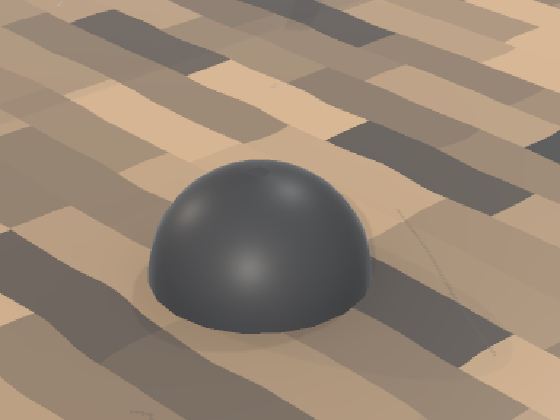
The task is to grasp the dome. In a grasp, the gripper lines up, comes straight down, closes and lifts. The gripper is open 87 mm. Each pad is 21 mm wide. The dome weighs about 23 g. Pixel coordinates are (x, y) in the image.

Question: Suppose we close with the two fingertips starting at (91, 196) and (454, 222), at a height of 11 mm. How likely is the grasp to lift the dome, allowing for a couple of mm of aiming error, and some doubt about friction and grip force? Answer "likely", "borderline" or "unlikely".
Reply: borderline
